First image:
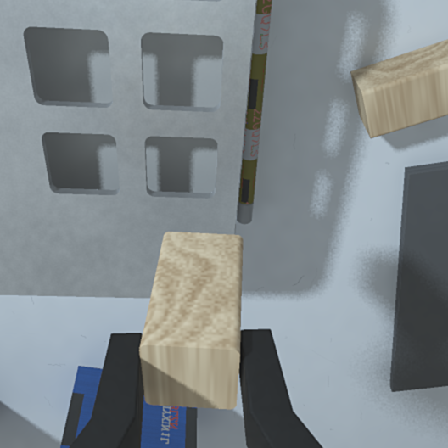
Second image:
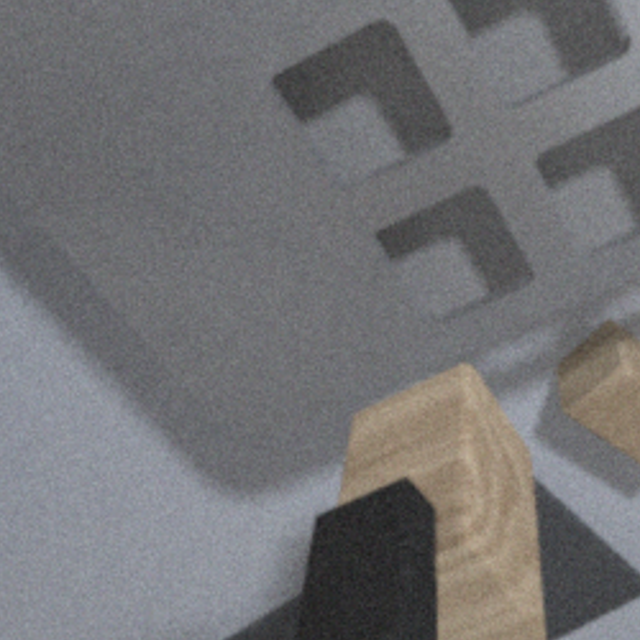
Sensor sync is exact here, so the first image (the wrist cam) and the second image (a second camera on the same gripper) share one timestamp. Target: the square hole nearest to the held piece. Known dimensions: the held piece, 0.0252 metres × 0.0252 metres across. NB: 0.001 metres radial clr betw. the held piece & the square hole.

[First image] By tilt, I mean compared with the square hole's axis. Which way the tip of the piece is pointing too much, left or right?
It points too much to the right.
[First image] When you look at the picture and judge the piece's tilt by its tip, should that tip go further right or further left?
The tip should go further left.
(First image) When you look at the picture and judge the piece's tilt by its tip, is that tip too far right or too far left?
The tip is too far right.
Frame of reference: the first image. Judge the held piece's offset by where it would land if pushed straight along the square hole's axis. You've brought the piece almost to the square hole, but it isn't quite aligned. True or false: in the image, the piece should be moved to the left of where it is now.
True
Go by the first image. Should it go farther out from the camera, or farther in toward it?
Farther in toward the camera, 7 mm.
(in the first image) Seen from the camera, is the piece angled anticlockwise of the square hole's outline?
Yes
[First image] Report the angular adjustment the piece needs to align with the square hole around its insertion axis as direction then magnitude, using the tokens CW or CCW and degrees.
CW 1.9
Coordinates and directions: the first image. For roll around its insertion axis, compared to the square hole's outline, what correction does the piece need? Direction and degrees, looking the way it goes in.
Clockwise 1.9°
